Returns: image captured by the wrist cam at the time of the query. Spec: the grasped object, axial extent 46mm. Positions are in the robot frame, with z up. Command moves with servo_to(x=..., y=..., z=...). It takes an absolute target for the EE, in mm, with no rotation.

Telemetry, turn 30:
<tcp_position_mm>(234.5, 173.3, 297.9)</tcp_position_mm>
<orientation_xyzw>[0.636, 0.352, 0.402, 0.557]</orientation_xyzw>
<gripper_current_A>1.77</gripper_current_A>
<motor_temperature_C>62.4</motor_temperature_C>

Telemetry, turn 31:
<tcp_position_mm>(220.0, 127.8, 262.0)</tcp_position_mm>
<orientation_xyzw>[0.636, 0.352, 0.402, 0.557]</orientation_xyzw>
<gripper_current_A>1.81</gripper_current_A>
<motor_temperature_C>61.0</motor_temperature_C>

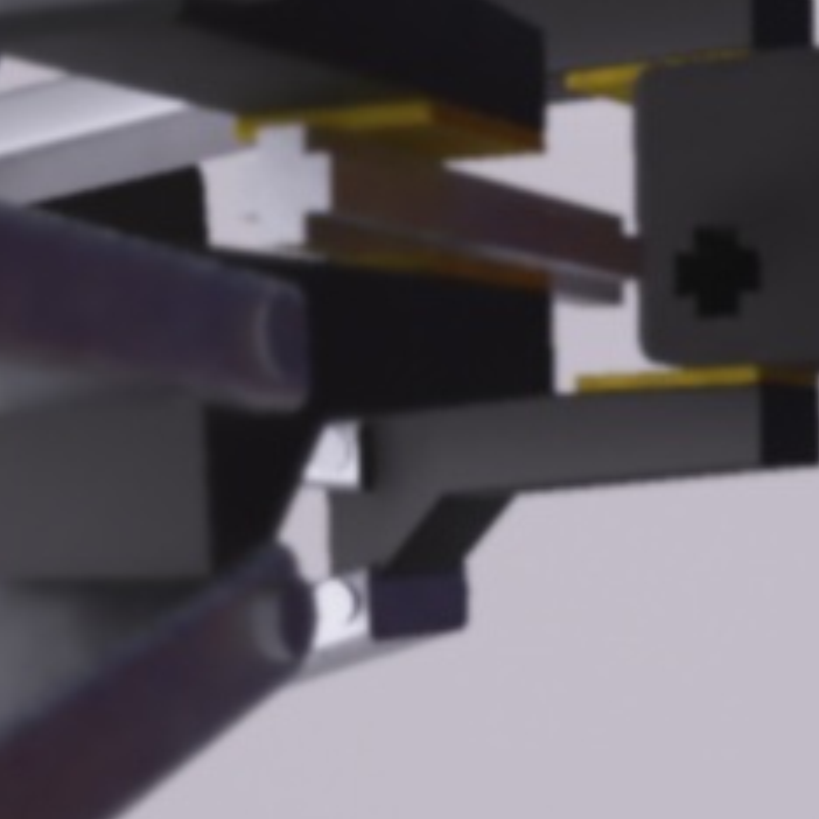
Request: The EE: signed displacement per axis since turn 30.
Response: (-14.5, -45.5, -35.9)

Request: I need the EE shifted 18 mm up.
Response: servo_to(x=220.0, y=127.8, z=280.0)
